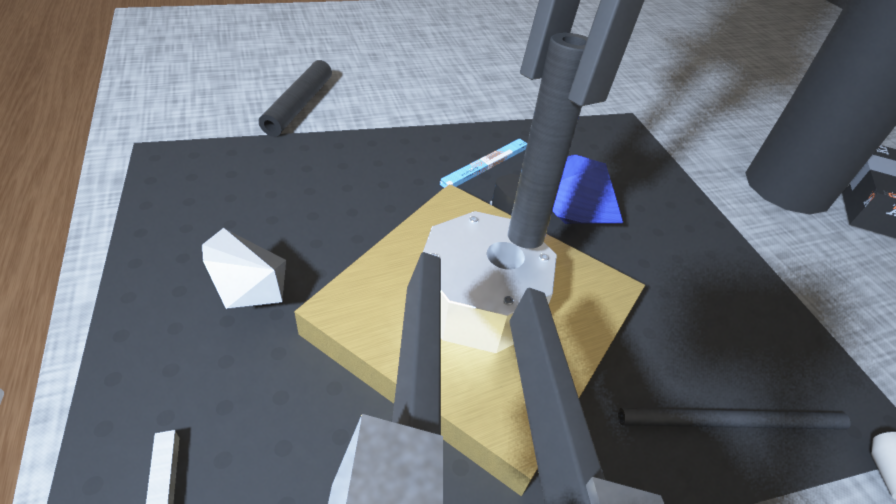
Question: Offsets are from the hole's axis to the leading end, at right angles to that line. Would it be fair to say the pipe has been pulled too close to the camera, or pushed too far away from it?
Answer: pushed
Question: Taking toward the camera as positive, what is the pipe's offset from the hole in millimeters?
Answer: -6.6 mm
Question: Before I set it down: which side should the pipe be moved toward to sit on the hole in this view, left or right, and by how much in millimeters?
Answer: Left, 7.3 millimeters
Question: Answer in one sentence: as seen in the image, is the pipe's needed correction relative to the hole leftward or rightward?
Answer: Its needed correction is leftward.
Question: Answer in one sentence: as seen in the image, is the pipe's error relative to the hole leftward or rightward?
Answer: Its error is rightward.
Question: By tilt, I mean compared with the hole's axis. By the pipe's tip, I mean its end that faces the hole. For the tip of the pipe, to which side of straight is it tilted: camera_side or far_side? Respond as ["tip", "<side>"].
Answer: ["tip", "camera_side"]
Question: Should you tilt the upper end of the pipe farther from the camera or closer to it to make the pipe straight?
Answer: closer
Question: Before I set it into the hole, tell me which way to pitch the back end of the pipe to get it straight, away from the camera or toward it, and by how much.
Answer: Toward the camera by 5.0°
